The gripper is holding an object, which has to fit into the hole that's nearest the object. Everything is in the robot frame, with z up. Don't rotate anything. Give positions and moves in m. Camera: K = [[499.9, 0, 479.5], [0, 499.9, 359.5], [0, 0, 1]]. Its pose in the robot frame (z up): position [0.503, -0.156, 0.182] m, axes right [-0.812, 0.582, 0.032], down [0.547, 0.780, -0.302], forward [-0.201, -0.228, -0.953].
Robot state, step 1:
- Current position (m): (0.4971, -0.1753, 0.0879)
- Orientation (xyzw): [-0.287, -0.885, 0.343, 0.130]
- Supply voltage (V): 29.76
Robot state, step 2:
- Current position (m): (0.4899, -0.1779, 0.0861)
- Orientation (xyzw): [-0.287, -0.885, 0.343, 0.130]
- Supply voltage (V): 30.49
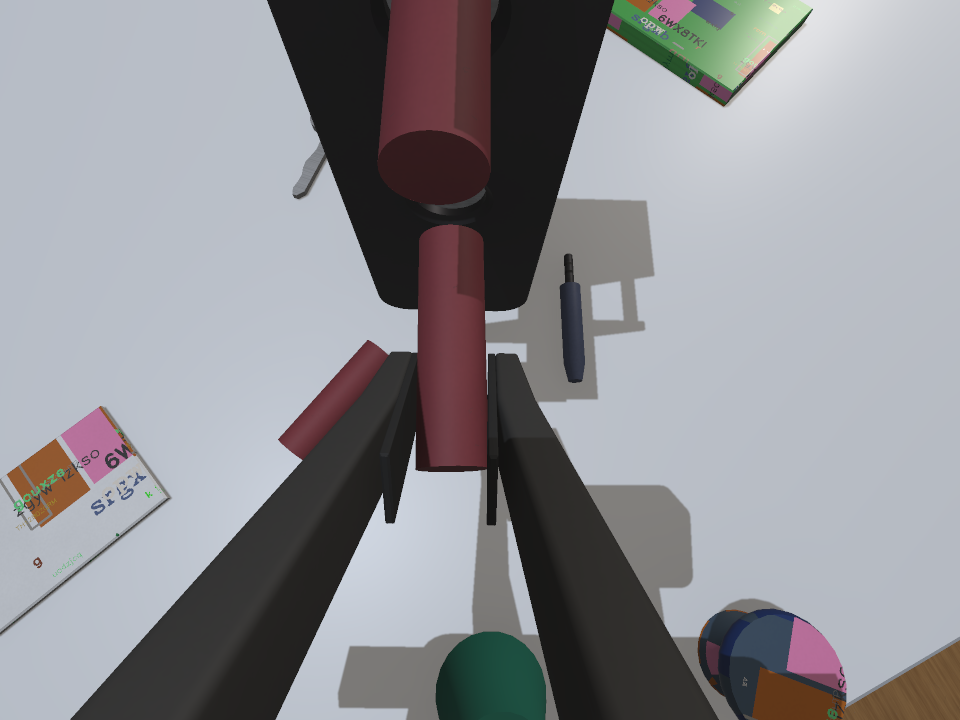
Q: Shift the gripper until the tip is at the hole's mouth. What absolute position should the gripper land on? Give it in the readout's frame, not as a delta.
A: (0.4848, -0.1860, 0.0866)
